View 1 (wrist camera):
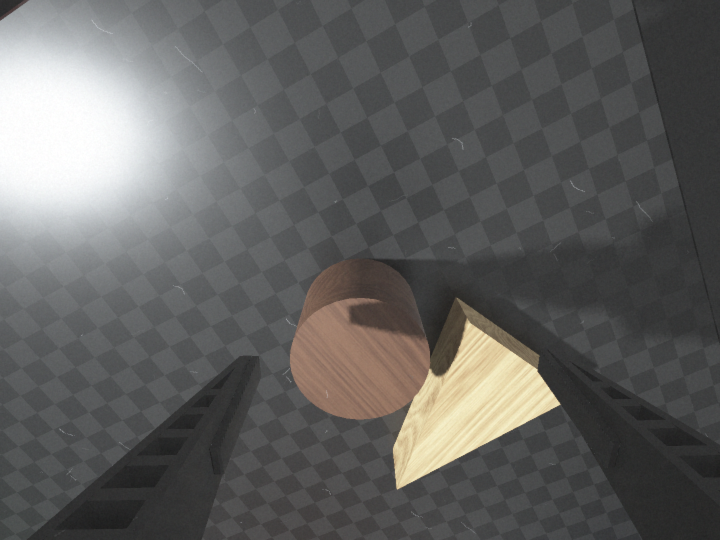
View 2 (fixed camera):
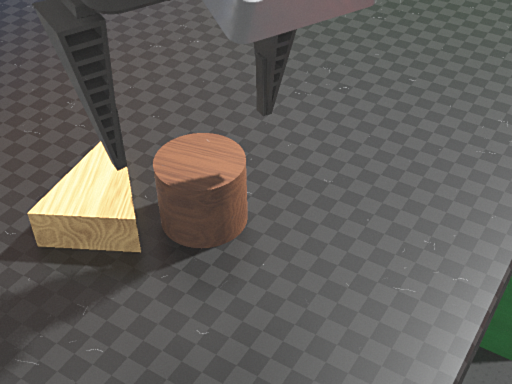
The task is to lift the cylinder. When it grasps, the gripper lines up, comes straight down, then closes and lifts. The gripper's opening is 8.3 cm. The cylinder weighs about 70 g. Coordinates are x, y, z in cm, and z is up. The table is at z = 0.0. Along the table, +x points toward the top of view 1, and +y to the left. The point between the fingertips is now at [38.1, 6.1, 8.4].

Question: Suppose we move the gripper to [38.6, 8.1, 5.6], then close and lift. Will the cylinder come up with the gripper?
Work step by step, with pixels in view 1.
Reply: Open fingertips: [220, 309] and [452, 304]
Their height above the table: 5.6 cm
Way in: clear.
Between the pads: nothing. They close 0.9 cm short of it.
Answer: No.

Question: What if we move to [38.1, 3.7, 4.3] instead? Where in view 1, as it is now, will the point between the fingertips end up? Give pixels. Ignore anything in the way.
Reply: [452, 305]

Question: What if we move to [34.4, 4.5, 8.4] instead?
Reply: [444, 460]

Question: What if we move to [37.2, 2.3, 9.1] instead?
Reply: [530, 402]

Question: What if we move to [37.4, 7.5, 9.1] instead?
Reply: [352, 399]

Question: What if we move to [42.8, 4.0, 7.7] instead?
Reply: [480, 202]

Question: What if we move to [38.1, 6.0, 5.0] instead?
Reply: [393, 313]

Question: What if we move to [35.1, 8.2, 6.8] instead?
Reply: [333, 409]
